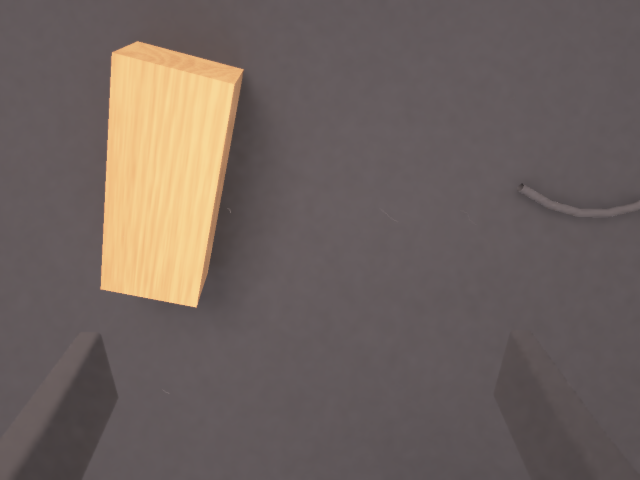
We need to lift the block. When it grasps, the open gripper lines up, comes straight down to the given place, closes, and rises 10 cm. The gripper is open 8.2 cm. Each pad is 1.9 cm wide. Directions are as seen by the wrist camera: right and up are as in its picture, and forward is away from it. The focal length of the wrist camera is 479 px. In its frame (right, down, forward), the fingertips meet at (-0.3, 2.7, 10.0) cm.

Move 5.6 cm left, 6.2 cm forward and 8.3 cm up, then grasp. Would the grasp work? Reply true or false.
true
